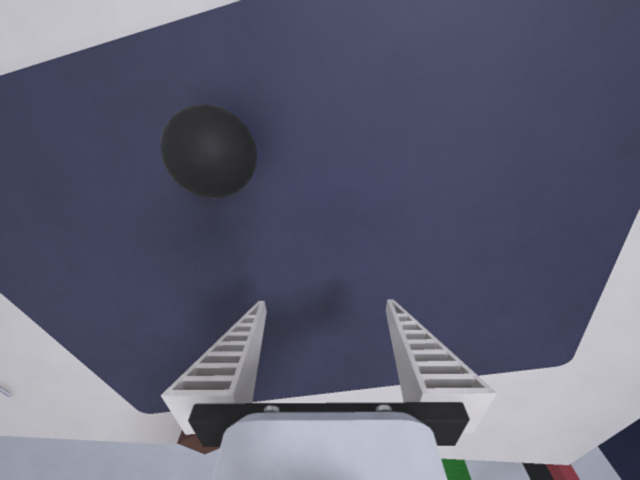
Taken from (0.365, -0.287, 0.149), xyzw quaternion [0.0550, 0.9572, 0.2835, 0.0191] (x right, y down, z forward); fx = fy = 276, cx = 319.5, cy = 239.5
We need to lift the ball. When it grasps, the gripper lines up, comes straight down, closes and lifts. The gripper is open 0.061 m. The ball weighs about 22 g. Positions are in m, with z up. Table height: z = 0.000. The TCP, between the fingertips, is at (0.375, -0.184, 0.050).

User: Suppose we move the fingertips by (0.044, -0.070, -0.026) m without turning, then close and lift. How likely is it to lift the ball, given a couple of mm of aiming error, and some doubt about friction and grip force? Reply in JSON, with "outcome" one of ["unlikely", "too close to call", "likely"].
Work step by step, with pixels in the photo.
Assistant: Open fingertips: (146, 165) and (278, 162)
Their height above the table: 0.025 m
Way in: clear.
The fingers overlap it by 0.016 m from their tips.
Width at the pads: 0.039 m
Once gripped, the pads press on it about 10° from head-on.
Weight: about 22 g
Center of mass: (211, 153), 0.004 m horizontally from the middle of where it's gripped
The pads can hold that.
Answer: {"outcome": "likely"}
